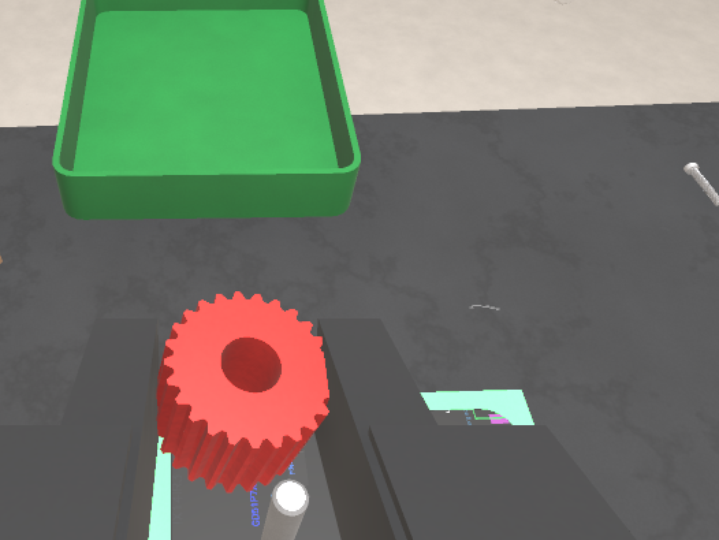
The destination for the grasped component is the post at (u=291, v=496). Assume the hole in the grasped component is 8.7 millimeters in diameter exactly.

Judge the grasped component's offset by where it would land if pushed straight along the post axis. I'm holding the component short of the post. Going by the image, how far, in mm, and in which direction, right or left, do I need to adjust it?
13.4 mm, right

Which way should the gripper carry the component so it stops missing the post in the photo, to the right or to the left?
It should carry it to the right.

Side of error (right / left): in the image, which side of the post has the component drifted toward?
Left

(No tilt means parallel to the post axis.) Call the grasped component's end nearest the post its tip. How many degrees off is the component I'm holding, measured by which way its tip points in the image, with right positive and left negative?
-9°

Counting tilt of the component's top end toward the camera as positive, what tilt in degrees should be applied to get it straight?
2°
